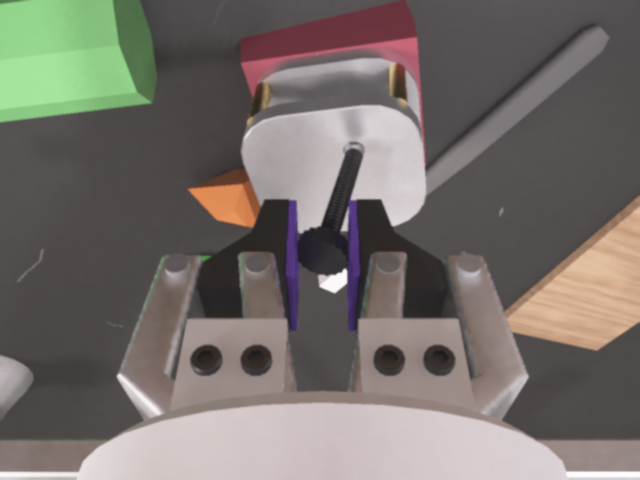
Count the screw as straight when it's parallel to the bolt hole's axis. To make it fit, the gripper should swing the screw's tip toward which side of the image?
Left
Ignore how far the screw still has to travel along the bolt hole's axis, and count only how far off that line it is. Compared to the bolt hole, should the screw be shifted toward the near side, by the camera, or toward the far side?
Toward the far side, 2.1 mm.
